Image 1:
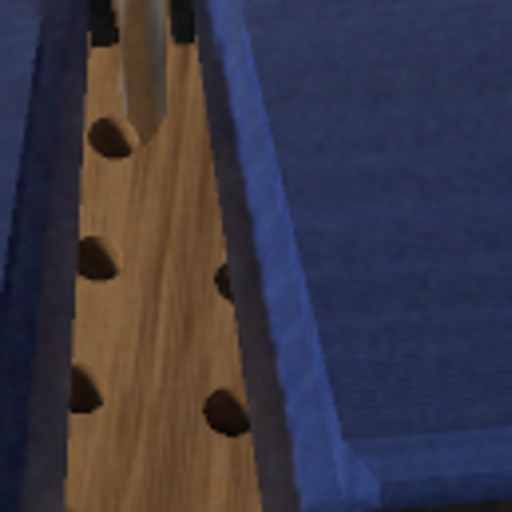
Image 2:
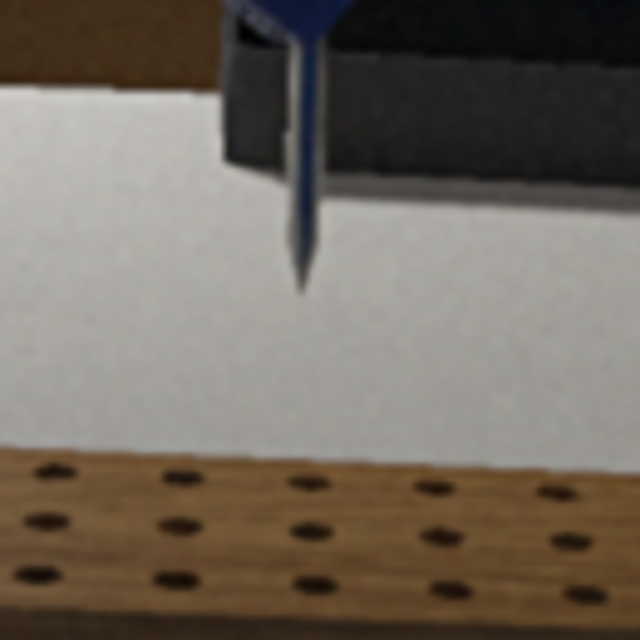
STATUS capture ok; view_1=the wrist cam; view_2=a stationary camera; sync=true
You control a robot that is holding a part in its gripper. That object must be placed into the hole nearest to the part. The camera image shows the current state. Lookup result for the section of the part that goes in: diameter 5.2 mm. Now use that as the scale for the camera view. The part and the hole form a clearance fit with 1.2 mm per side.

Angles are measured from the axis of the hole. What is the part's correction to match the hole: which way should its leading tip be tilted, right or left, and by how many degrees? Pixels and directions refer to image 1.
Left, 10 degrees
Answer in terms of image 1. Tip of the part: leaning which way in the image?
Right
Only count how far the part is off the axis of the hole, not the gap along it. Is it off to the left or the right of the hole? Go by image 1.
right
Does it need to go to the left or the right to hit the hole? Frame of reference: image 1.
left
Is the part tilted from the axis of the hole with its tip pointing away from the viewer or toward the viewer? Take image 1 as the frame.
away
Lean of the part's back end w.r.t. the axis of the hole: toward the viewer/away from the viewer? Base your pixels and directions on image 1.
toward
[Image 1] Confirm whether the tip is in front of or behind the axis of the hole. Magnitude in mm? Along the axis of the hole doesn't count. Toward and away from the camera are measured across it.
in front, 3.9 mm
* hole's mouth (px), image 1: (97, 258)
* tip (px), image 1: (146, 142)
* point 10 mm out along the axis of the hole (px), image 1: (107, 225)
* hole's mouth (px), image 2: (312, 531)
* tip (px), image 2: (301, 293)
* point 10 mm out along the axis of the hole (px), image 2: (316, 472)
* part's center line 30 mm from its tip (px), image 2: (307, 98)
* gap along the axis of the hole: 39.4 mm
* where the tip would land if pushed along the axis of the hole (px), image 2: (286, 532)
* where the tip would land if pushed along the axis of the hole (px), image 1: (98, 284)
